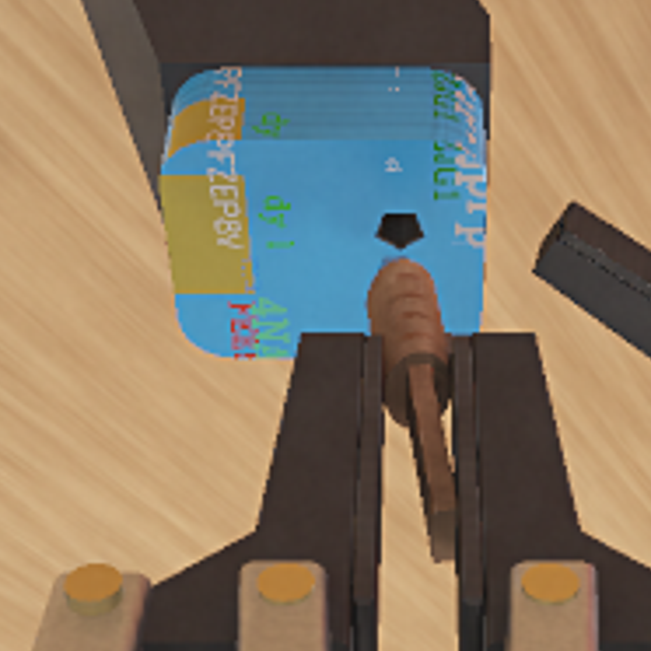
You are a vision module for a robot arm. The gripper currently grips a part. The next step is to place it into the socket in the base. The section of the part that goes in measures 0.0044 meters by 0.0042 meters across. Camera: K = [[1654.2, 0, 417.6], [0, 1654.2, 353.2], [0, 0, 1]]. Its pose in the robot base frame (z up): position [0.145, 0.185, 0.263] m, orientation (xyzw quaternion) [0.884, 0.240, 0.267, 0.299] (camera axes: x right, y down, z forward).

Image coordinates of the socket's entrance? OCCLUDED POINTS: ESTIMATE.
(399, 230)
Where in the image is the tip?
(395, 268)
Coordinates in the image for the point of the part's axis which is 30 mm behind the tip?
(435, 478)
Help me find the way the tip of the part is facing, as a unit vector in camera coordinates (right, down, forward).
[-0.14, -0.71, 0.69]
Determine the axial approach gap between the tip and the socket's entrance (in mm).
8 mm
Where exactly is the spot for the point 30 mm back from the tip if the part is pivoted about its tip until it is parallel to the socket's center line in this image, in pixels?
(392, 474)
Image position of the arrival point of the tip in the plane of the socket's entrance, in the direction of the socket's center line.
(395, 220)
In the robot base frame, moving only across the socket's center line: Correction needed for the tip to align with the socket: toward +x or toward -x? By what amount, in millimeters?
+x, 1 mm
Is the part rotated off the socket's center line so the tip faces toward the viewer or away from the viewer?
Toward
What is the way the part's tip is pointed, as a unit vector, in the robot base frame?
[0.13, 0.15, -0.98]
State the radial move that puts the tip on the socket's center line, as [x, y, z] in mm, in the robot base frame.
[1.2, -0.9, 0.1]
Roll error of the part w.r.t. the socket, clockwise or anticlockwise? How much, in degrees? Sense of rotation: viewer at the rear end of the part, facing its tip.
Hard to tell from this view: somewhere between 7° clockwise and 21° anticlockwise. A closer look or another angle would help.
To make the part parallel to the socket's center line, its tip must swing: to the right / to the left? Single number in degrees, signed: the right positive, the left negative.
8
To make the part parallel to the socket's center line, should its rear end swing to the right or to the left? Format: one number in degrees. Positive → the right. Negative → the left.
-8
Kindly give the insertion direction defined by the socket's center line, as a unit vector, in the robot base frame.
[0.26, 0.20, -0.94]
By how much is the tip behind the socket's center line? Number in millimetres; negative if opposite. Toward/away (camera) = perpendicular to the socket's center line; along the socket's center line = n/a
-1
